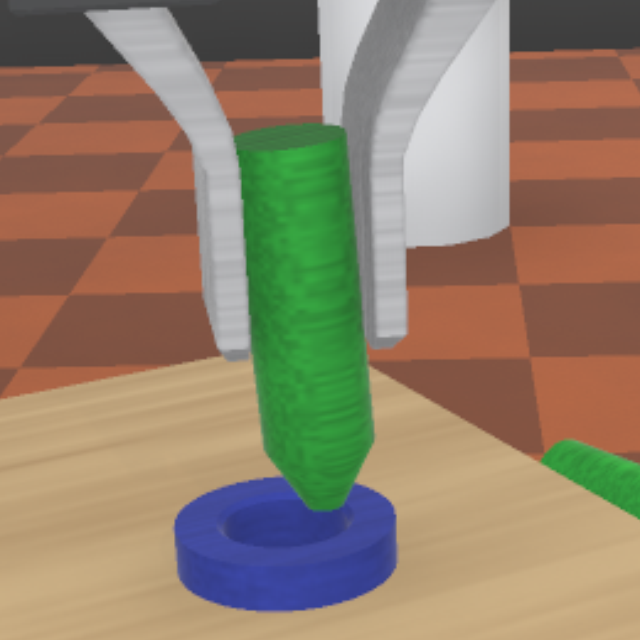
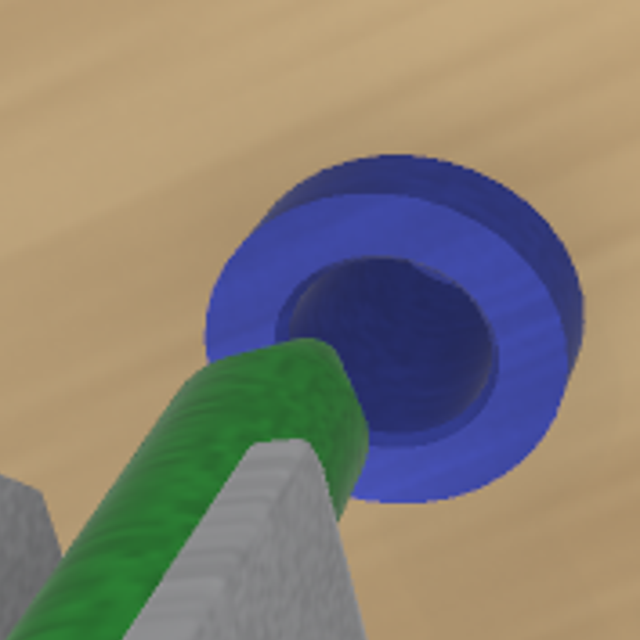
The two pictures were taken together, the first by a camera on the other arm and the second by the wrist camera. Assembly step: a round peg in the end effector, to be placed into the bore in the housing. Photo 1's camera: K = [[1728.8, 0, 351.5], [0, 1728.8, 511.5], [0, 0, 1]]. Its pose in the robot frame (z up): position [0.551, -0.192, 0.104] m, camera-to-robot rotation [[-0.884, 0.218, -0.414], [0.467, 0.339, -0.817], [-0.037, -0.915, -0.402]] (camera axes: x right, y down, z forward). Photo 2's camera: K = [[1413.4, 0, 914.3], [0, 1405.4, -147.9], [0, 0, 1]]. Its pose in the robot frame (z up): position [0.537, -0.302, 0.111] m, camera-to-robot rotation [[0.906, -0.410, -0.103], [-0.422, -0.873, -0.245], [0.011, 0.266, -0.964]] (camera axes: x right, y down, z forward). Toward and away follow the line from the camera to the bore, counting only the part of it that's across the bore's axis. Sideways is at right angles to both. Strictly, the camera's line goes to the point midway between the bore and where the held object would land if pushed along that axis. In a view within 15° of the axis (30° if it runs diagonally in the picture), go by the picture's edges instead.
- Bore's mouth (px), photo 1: [285, 518]
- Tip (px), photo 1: [325, 503]
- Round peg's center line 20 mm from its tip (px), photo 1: [305, 312]
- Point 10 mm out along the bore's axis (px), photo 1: [279, 425]
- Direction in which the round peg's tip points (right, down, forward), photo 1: [0.09, 0.91, 0.41]
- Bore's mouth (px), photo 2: [386, 353]
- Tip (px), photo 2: [308, 364]
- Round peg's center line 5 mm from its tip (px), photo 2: [278, 418]
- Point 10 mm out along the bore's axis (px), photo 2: [323, 463]
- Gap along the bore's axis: 2 mm
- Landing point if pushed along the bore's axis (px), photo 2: [318, 349]
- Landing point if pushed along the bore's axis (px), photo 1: [326, 517]
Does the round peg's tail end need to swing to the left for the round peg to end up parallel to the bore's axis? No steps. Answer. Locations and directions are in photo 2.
Yes
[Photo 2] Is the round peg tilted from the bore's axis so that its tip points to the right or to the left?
Left
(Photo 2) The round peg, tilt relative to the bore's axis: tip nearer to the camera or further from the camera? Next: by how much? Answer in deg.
2° further
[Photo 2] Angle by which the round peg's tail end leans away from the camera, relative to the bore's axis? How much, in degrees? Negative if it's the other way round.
-2
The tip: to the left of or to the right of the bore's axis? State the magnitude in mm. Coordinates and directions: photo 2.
4 mm left
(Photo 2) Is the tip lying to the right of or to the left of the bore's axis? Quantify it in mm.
4 mm left
